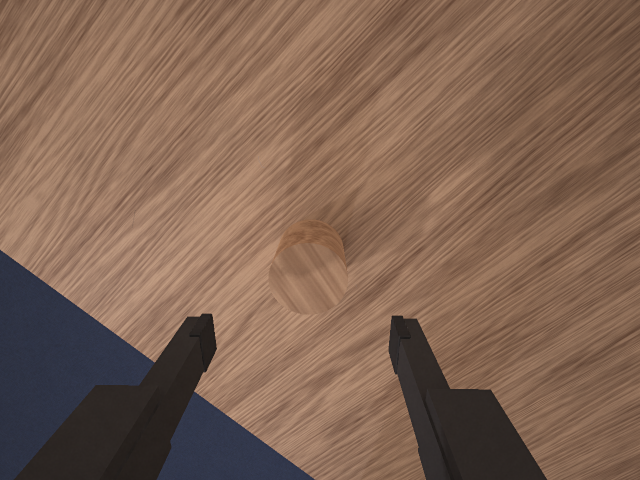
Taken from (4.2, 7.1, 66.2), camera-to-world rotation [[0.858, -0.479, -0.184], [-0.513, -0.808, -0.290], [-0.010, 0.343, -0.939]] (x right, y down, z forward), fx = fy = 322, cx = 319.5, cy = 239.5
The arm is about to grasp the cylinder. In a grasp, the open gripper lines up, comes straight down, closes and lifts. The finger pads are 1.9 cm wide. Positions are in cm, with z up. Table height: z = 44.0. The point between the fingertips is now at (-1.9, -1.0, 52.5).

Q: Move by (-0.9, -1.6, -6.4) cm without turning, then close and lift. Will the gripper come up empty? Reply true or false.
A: true
